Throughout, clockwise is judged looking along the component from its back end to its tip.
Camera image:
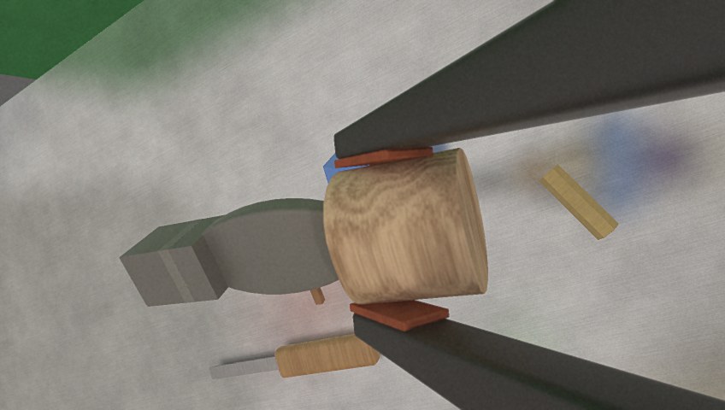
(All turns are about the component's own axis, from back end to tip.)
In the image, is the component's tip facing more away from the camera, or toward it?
Away
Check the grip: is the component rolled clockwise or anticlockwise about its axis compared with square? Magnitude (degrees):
Anticlockwise, 22°
